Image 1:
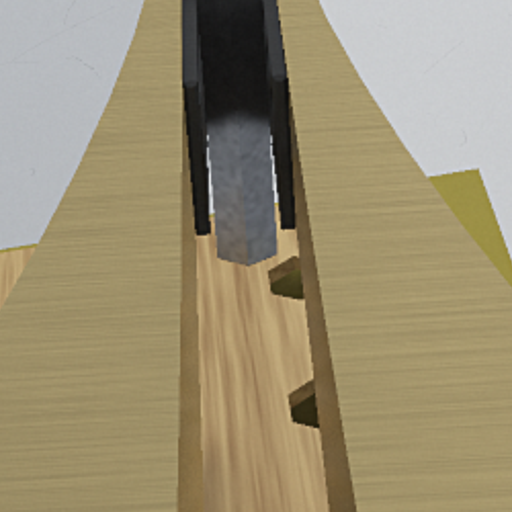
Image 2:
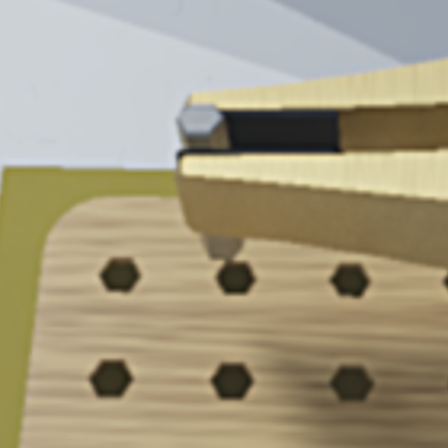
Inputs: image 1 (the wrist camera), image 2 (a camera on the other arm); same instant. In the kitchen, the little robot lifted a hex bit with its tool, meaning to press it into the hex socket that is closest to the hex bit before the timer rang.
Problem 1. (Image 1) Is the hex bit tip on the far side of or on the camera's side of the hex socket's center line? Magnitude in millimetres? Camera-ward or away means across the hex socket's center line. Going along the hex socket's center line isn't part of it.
far side, 2.2 mm

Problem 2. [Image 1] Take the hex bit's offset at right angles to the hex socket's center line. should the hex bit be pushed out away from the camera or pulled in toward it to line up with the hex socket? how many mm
pulled in toward the camera, 2.2 mm

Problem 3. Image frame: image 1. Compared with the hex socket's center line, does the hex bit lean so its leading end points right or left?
left

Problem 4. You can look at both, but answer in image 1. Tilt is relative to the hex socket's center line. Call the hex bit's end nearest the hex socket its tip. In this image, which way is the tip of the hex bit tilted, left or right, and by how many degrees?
Left, 5.4 degrees

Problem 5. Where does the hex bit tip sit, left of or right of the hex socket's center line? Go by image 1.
left

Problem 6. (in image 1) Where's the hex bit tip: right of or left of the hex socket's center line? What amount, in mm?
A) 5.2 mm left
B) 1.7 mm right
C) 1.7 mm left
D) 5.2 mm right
A

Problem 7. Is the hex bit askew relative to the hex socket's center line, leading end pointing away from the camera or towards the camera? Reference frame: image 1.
towards
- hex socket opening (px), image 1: (320, 403)
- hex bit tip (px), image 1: (247, 249)
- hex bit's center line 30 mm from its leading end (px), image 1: (229, 12)
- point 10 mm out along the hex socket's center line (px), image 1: (310, 341)
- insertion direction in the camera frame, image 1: [0.17, 0.86, 0.48]
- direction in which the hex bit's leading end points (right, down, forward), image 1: [0.08, 0.92, 0.39]
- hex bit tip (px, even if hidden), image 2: (223, 245)
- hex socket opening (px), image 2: (235, 277)
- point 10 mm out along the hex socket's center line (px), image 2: (236, 253)
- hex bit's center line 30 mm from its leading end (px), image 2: (204, 145)
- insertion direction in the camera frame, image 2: [-0.07, 0.59, 0.81]
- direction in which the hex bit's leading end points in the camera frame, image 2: [0.04, 0.66, 0.75]
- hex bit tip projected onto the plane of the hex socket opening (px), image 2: (223, 302)
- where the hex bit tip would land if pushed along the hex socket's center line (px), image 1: (275, 397)
